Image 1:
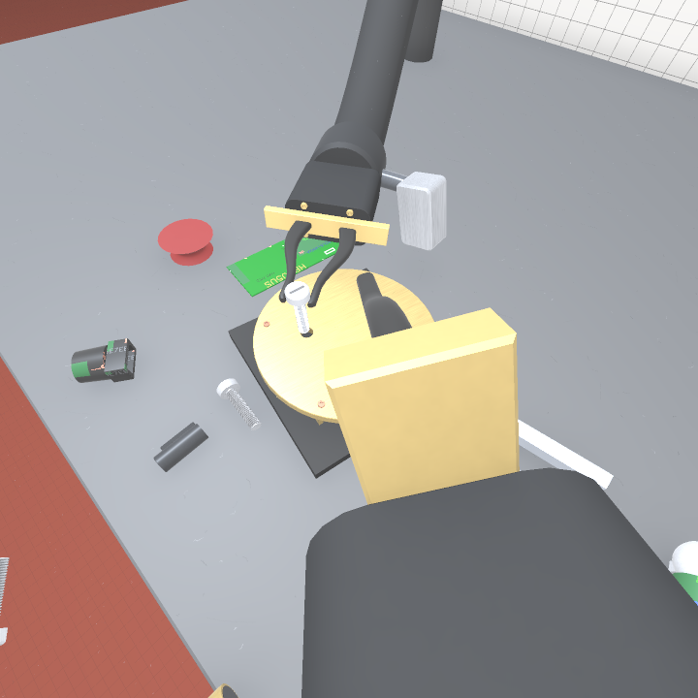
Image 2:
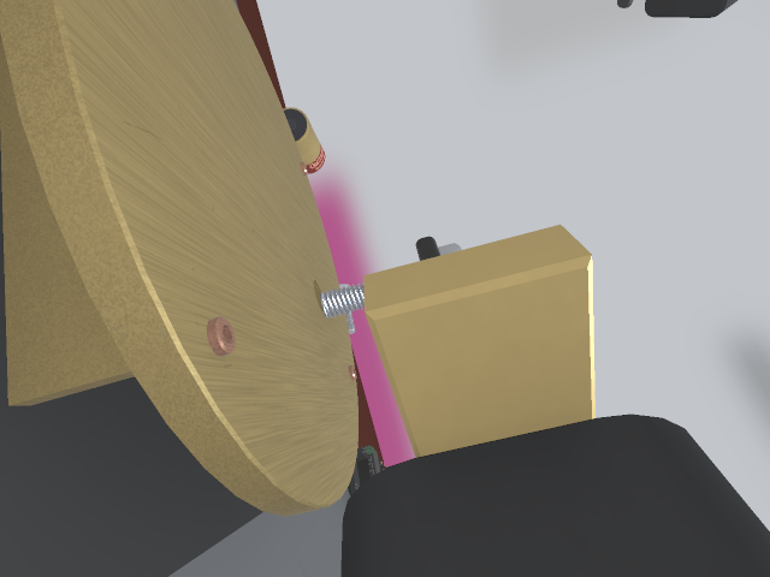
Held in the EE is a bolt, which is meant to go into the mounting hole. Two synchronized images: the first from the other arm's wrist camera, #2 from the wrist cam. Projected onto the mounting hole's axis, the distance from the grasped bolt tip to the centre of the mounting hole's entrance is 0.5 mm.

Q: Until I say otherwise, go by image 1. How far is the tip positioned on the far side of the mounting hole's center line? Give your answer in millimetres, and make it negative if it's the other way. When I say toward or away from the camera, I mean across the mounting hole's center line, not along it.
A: 2.5

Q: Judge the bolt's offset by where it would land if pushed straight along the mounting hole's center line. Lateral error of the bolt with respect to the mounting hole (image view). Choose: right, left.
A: Left

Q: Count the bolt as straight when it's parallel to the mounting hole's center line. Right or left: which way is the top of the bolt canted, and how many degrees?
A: Left, 2 degrees

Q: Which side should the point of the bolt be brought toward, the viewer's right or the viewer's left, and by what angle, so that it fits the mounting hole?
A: The viewer's left, 2°

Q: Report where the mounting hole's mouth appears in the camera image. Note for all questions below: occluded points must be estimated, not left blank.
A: (306, 332)

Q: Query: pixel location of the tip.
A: (303, 329)

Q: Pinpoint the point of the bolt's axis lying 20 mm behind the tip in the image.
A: (300, 310)

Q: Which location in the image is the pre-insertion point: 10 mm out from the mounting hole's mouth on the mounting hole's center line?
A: (305, 323)

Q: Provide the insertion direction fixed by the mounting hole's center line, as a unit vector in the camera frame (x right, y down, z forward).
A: [-0.02, 0.54, 0.84]

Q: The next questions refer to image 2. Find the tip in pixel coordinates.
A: (323, 305)

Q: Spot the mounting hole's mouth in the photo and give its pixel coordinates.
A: (319, 295)

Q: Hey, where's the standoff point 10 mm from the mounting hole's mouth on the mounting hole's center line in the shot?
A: (353, 285)

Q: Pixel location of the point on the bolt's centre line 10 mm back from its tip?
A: (358, 296)

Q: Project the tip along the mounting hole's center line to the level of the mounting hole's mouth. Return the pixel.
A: (322, 306)

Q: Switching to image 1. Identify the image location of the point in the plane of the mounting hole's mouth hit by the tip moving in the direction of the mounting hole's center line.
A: (304, 329)

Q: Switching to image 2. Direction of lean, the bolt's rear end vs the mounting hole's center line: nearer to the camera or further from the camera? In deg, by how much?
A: 2 deg further
